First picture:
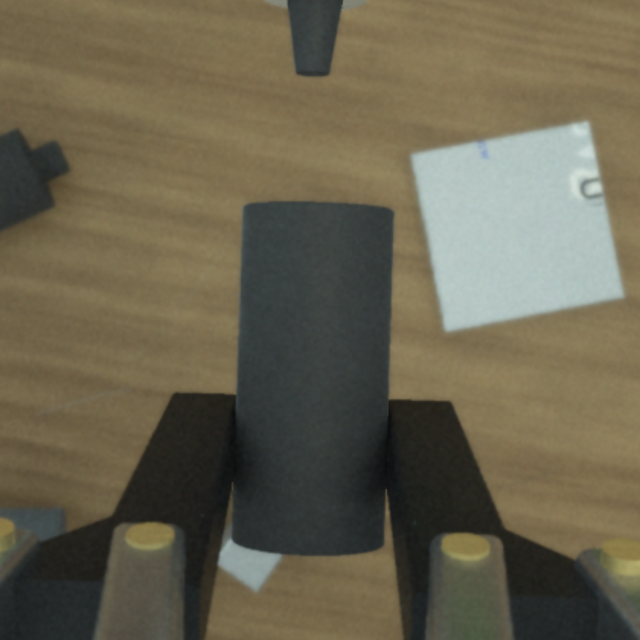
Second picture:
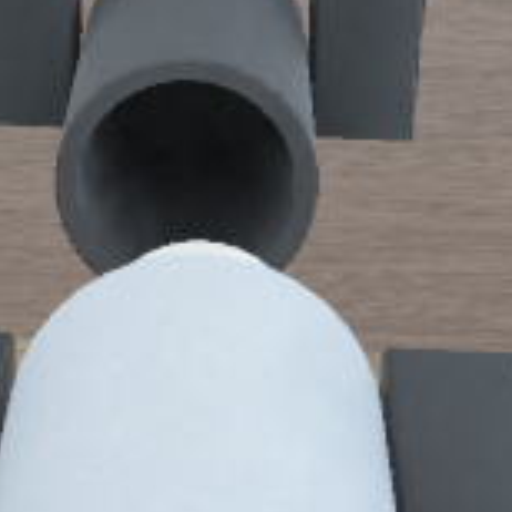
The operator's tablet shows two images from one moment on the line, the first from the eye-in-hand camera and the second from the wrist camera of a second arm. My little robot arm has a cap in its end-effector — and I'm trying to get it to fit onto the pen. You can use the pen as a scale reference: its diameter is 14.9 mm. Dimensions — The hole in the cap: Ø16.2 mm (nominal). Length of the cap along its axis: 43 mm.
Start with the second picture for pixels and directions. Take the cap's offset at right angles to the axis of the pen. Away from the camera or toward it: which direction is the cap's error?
Toward the camera.
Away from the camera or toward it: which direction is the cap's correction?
Away from the camera.
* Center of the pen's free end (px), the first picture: [312, 73]
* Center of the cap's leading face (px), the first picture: [318, 207]
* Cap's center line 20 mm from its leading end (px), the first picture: [313, 362]
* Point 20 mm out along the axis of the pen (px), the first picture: [307, 225]
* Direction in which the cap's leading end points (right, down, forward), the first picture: [0.03, -1.00, 0.04]
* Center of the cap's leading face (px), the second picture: [186, 185]
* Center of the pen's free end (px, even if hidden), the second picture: [200, 289]
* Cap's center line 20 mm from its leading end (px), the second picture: [191, 112]
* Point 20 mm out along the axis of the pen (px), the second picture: [204, 201]
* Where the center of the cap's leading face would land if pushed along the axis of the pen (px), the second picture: [181, 262]
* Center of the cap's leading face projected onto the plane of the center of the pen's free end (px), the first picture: [322, 71]
